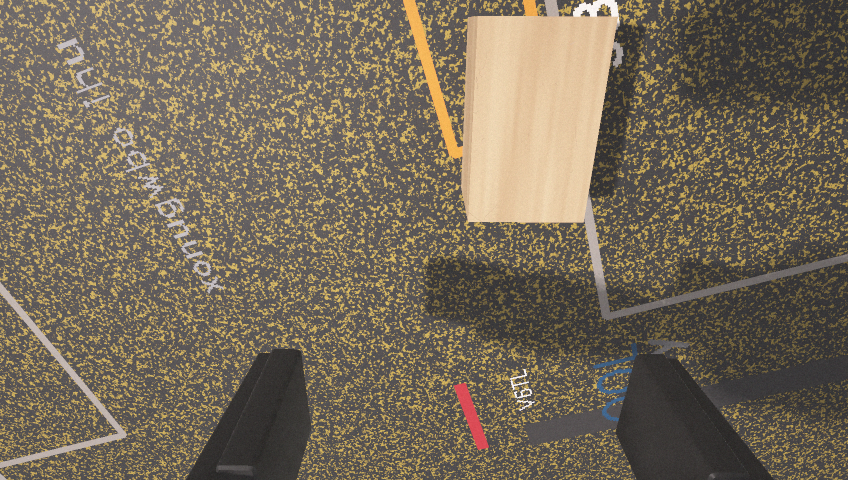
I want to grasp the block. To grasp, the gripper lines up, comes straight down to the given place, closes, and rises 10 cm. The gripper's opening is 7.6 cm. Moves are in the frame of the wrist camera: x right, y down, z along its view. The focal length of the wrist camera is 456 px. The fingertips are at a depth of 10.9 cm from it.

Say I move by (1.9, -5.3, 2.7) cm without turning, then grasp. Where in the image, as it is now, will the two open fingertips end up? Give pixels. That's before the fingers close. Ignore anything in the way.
(393, 183) and (647, 186)

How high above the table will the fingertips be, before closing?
1.3 cm

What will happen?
It's held firmly, and lifts cleanly.

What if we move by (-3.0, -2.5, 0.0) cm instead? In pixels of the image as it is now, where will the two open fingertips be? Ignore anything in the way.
(180, 286) and (497, 290)

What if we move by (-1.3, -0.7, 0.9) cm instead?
(264, 353) and (558, 357)

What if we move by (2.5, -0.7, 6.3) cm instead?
(414, 317) and (615, 319)

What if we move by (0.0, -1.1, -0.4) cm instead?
(303, 349) and (630, 353)
